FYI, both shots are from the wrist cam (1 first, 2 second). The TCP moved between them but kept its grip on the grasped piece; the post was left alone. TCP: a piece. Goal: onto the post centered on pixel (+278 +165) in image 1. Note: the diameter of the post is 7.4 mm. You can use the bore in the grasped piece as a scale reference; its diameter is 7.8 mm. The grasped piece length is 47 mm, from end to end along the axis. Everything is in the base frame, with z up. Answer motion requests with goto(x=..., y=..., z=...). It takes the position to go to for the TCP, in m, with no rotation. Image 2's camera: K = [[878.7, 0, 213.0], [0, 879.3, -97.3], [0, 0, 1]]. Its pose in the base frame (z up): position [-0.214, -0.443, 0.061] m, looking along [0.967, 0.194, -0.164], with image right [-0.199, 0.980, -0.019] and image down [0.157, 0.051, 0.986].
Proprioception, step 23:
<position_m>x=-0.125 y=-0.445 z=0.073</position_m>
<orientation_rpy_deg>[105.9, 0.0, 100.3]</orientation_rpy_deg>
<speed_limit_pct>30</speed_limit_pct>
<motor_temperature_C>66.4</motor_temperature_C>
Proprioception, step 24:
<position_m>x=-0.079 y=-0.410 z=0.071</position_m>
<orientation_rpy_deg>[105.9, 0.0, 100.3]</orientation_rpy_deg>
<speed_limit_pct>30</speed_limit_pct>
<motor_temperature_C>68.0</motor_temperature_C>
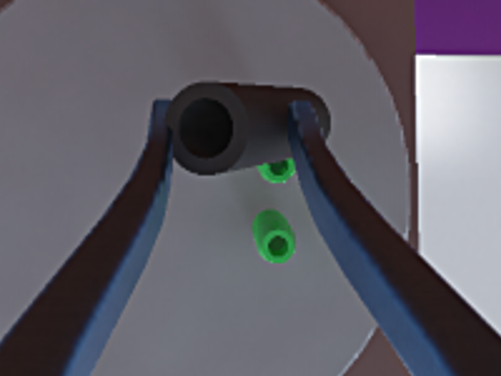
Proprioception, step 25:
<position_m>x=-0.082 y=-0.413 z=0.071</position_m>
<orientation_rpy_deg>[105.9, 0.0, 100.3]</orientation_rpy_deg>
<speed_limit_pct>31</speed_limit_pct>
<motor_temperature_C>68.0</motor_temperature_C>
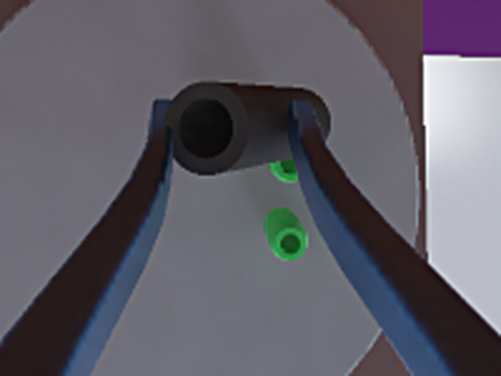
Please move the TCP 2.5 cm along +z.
goto(x=-0.082, y=-0.413, z=0.096)
